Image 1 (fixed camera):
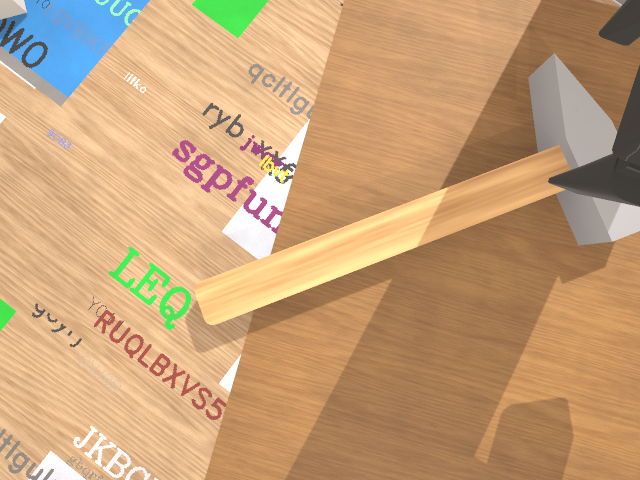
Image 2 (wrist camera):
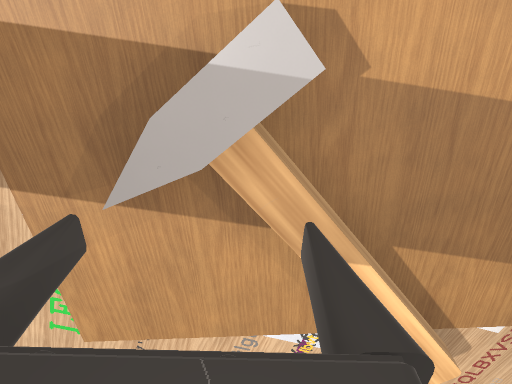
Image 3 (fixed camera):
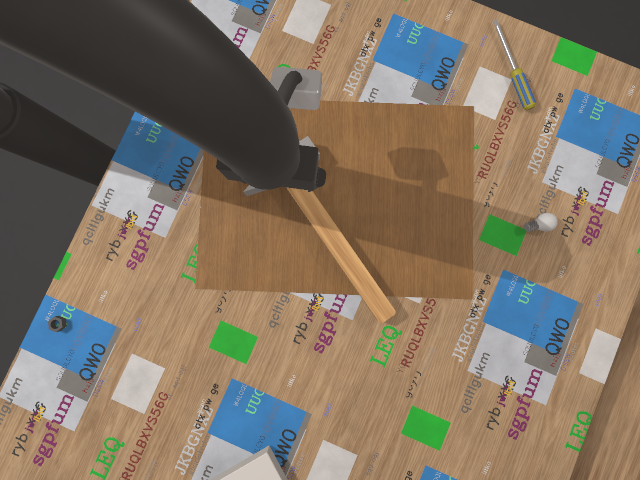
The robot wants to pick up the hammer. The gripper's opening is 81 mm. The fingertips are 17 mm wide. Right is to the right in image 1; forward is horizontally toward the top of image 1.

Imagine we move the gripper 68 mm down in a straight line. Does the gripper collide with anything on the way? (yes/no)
yes
